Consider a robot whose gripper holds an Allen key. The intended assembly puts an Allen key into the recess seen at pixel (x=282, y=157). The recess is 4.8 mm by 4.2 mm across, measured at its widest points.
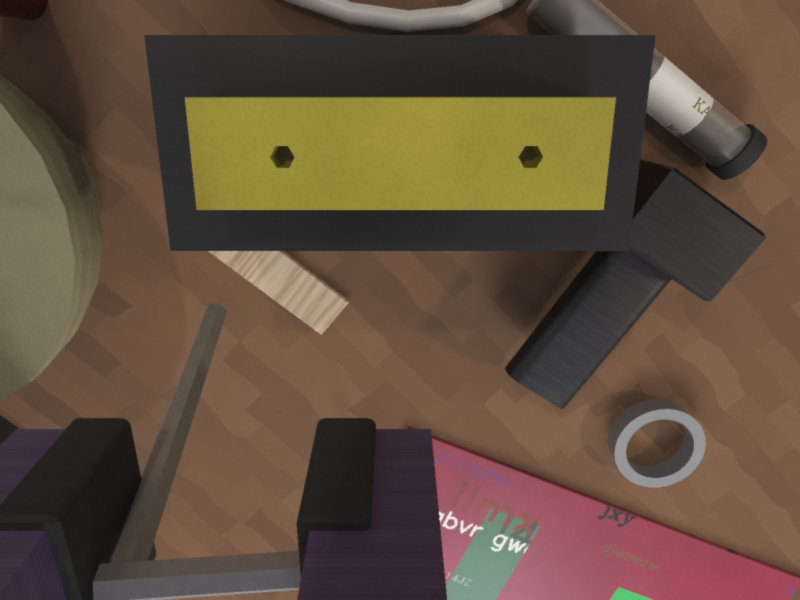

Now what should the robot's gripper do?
Swing the Allen key's rear end 5° left and 11° up in the image, pivoting on its leading end. Move the Allen key 13.8 mm right and 29.5 mm up in the image. Then push it straight in.

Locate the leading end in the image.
x=216, y=311

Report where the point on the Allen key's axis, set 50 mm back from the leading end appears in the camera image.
x=145, y=512

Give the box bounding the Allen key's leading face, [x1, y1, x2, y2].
[205, 302, 226, 319]

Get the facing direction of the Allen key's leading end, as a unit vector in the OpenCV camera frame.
[-0.08, -0.48, 0.87]

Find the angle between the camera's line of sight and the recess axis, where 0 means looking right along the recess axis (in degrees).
12°

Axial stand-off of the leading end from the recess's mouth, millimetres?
Can't tell exactly from nearly end-on: about 4 to 17 mm. A look from the side would help.

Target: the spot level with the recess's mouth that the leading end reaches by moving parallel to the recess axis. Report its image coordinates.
x=225, y=300

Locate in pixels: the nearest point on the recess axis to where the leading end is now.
x=275, y=160
